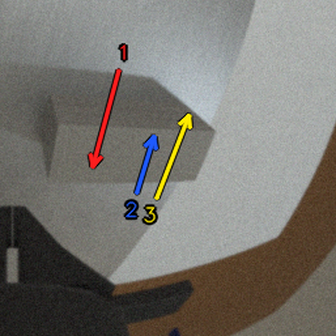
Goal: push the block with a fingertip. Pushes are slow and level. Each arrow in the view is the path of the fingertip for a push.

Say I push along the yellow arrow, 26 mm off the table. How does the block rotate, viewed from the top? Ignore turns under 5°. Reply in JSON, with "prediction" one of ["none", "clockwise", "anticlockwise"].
{"prediction": "anticlockwise"}
